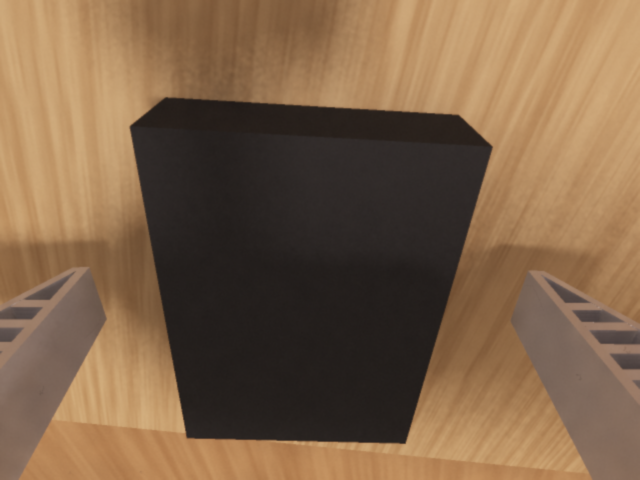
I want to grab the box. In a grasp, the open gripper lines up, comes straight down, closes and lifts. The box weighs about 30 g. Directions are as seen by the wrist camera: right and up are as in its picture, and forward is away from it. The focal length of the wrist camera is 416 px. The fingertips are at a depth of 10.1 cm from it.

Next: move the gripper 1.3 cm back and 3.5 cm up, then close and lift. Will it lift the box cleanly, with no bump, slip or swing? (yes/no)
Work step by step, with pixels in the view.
Open fingertips: (64, 136) and (547, 143)
Their height above the table: 0.6 cm
Way in: clear.
The fingers overlap it by 1.4 cm from their tips.
Width at the pads: 6.3 cm
Once gripped, the pads press on it head-on.
Weight: about 30 g
Center of mass: (304, 298), 4.1 cm horizontally from the middle of where it's gripped
The pads can hold that.
Answer: yes
